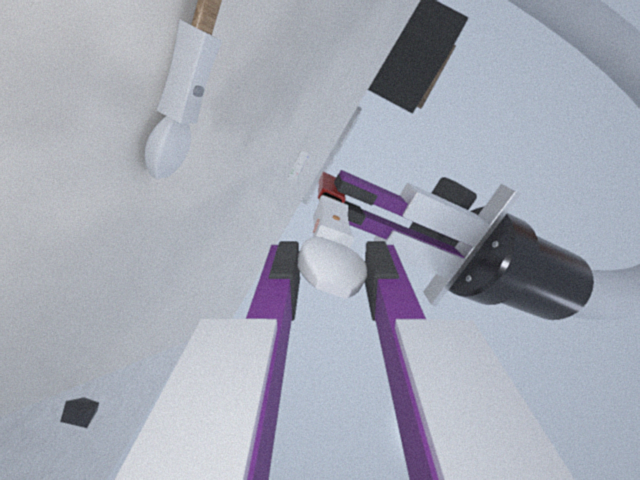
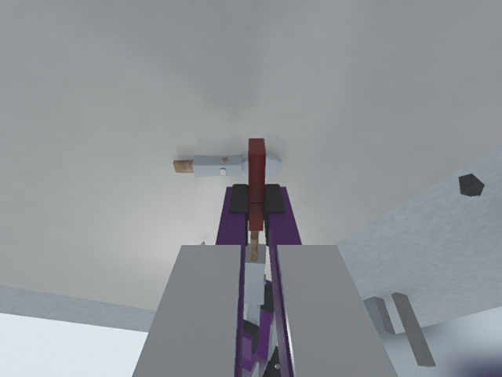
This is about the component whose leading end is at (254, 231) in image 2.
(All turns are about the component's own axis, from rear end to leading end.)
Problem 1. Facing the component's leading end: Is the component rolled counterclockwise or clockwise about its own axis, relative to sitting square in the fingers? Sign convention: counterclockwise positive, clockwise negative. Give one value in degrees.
22
